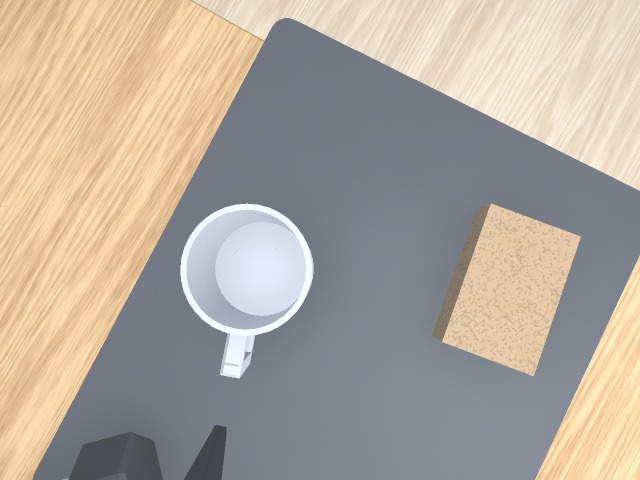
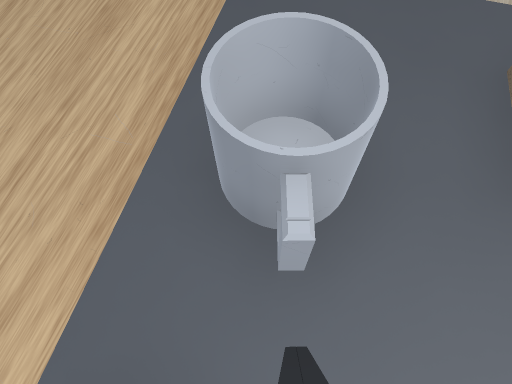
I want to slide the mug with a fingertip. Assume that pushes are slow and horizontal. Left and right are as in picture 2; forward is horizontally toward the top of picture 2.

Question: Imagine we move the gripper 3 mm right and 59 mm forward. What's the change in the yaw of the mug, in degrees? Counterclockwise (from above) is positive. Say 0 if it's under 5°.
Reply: 0

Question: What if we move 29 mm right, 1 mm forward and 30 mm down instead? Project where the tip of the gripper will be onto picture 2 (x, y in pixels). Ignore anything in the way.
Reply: (357, 358)
